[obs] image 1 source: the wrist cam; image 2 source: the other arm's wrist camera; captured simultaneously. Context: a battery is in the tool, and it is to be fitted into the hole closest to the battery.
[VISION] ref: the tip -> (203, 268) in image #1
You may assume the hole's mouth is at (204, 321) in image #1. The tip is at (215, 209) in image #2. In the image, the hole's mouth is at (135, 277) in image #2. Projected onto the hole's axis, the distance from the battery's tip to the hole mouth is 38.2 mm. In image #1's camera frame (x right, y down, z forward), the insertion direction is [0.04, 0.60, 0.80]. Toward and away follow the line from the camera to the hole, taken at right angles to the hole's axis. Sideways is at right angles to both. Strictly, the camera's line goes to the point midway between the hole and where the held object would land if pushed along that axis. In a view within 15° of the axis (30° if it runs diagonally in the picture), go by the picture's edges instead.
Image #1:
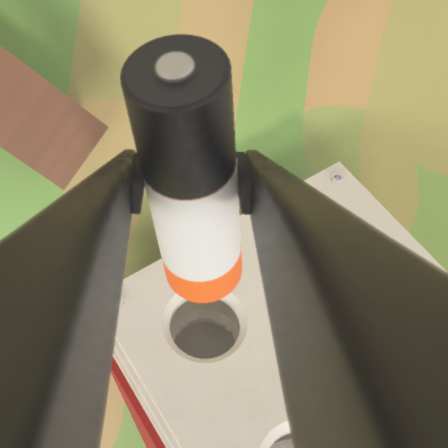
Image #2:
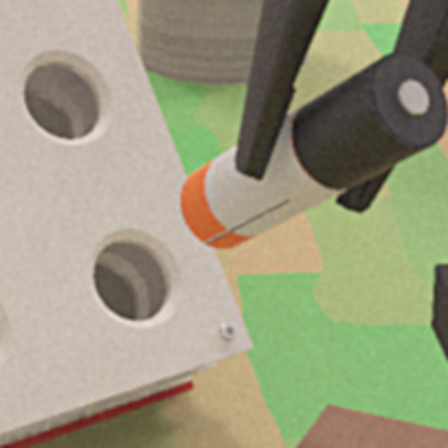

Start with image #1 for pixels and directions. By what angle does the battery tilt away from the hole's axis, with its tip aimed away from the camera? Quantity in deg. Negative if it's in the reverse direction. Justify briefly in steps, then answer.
If it were straight, the battery would be seen about 29° from end-on
It's seen about 30° from end-on
Its rear end leans 30 - 29 = 1° further from the camera, so its tip points nearer to the camera
Answer: -1
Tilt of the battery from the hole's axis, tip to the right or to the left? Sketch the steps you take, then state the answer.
Tip at (203, 268)
50 mm back along its center line: (183, 130)
If it were straight, that would be at (202, 132)
The difference has a component of 18.8 px to the left
At about 5.57 px/mm, that's 18.8 / 5.57 = 3.4 mm
Its rear end leans asin(3.4 / 50) = 4° that way, so its tip points to the right
Answer: Right
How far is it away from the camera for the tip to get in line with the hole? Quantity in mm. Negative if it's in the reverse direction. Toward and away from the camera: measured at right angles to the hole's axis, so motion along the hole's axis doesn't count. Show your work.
Image #1: tip at (203, 268), hole at (204, 321)
Image #2: tip at (215, 209), hole at (135, 277)
Let g be the gap along the axis, d the offset away from image #1's camera, and s the offset to the right in image #1
s ≈ -0.1 mm
In image #1 it looks 12.3 mm out along the axis: 0.42 g + 0.91 d = 12.3
In image #2 it looks 22.4 mm out along the axis: 0.52 g - 0.63 d - 0.57 s = 22.4
Solving: g = 38.1 mm, d = -4.0 mm
Answer: +4.0
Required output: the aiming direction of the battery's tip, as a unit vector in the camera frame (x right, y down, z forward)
[0.11, 0.61, 0.79]
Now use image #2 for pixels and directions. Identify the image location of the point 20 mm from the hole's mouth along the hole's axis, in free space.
(174, 251)
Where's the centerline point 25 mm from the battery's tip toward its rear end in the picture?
(282, 171)
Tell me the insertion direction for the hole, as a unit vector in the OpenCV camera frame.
[-0.45, 0.27, 0.85]
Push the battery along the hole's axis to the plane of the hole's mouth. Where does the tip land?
(138, 262)
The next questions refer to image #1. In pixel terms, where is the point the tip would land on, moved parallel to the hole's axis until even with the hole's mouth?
(204, 334)
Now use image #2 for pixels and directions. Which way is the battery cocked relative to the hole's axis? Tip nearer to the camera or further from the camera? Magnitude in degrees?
2 degrees nearer
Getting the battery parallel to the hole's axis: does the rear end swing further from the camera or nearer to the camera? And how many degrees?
2 degrees nearer
